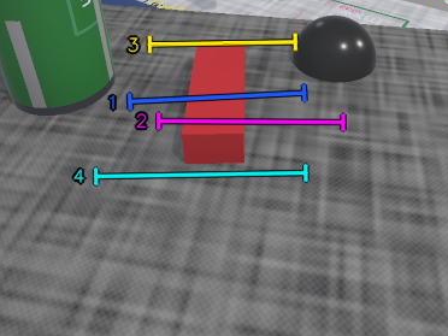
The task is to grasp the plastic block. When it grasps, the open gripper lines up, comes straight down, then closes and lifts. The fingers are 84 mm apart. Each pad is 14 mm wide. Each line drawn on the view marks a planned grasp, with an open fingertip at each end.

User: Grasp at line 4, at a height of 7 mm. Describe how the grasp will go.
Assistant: The fingers miss it, and close on air.
